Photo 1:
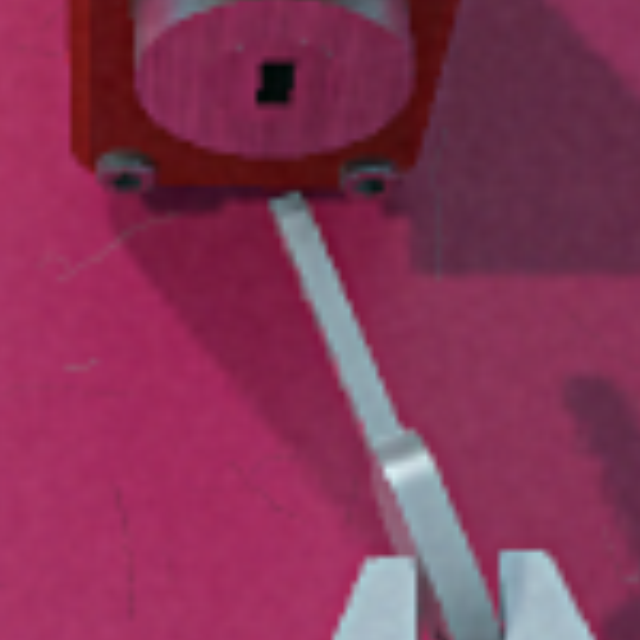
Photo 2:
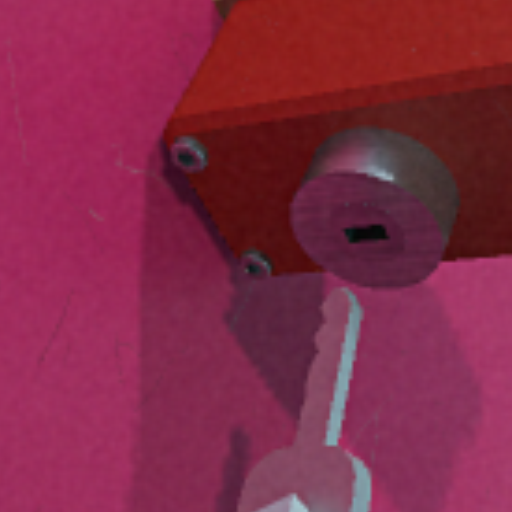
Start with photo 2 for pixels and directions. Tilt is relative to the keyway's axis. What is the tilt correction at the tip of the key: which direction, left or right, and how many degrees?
Right, 10°
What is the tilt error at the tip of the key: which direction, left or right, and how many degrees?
Left, 10°
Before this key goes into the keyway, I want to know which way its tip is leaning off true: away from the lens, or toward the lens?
Toward the lens
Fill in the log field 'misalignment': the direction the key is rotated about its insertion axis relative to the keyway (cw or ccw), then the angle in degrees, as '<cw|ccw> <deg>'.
ccw 10
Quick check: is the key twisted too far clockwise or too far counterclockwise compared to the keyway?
counterclockwise
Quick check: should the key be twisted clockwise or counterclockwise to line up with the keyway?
clockwise
